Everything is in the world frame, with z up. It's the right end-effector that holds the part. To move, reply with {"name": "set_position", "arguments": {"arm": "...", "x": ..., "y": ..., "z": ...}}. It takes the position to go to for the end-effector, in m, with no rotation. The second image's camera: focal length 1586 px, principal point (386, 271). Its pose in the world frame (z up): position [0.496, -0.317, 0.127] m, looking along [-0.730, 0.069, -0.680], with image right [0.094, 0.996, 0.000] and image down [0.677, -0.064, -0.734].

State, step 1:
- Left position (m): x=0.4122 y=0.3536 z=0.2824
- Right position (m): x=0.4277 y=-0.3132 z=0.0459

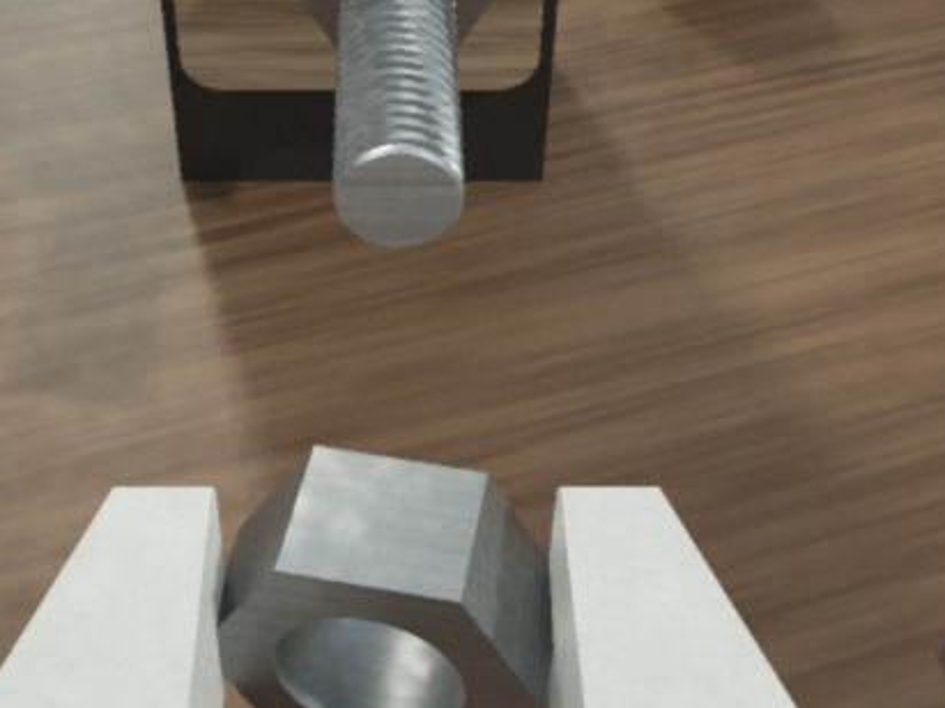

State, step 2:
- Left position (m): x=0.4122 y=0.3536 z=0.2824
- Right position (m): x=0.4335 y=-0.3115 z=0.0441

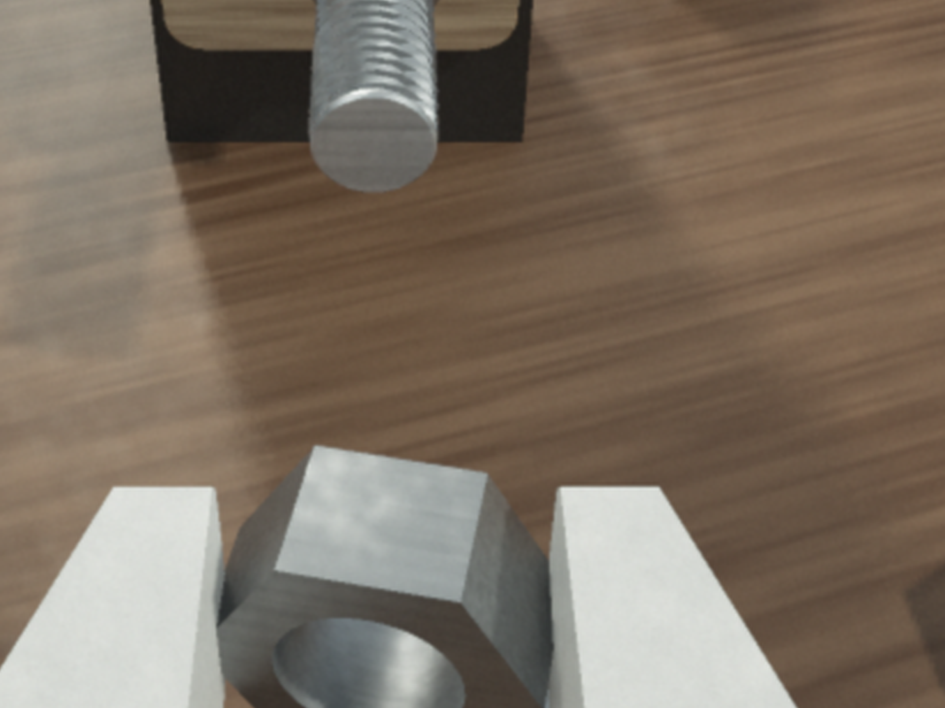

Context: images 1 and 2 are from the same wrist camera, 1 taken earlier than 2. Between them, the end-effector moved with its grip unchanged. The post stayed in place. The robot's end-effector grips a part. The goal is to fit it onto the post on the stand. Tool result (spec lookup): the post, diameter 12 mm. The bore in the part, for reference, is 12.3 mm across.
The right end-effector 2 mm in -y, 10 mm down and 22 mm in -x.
{"name": "set_position", "arguments": {"arm": "right", "x": 0.4115, "y": -0.3135, "z": 0.0341}}

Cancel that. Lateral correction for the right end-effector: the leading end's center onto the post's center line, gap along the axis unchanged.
{"name": "set_position", "arguments": {"arm": "right", "x": 0.4333, "y": -0.3136, "z": 0.0413}}
